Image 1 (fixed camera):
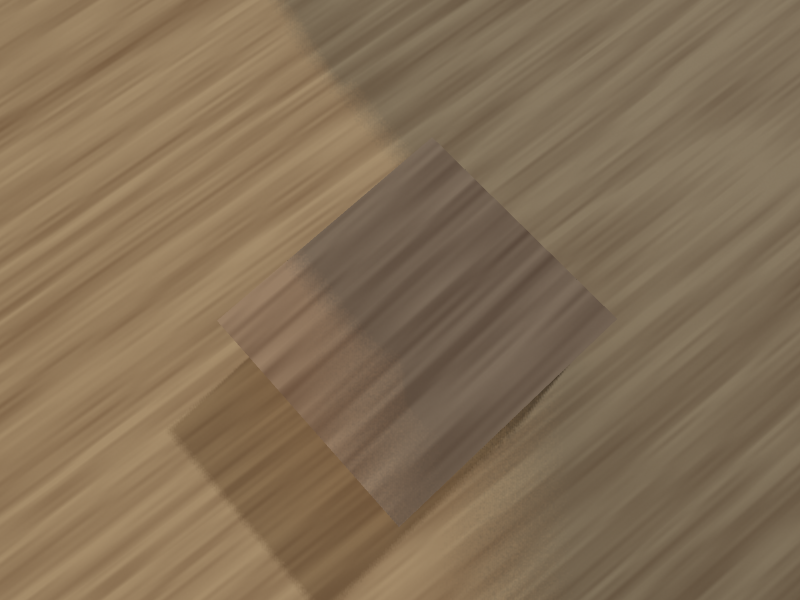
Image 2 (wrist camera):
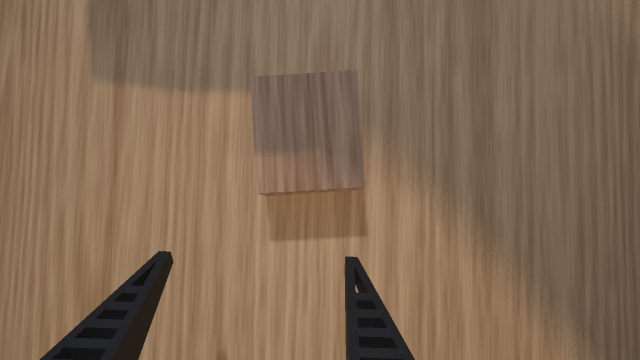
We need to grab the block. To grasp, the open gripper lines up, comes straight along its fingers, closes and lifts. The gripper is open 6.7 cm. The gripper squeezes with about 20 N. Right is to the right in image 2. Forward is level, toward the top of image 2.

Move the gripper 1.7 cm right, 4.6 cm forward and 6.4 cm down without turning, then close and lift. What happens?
It's held firmly, and lifts cleanly.

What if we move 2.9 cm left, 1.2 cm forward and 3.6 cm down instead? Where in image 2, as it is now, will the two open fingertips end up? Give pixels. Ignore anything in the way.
[140, 223] and [280, 227]

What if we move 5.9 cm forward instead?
[176, 107] and [344, 111]

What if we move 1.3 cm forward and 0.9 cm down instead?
[181, 222] and [343, 227]
